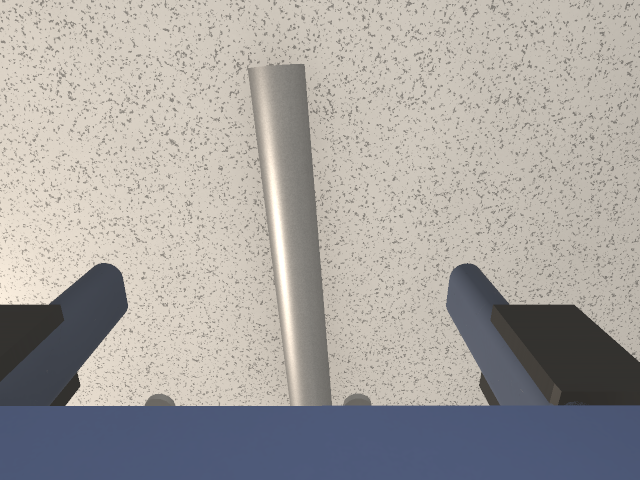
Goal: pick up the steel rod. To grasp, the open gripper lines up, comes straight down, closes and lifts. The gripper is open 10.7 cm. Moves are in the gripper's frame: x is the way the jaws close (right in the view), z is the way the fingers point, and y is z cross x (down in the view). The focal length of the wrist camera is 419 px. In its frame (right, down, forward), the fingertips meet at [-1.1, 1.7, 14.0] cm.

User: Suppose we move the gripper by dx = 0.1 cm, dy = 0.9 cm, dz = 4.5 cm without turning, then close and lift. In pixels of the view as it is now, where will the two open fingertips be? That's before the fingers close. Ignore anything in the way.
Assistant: [174, 260] and [417, 261]

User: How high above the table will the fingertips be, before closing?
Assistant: 0.8 cm

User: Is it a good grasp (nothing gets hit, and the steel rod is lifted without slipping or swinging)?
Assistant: Yes

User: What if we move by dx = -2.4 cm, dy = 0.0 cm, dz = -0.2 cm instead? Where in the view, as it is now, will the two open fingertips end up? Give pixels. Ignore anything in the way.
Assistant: [50, 292] and [375, 292]

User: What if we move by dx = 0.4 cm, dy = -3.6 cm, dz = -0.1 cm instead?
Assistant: [116, 184] and [473, 185]

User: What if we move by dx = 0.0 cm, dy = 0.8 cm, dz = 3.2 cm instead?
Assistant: [162, 270] and [422, 270]
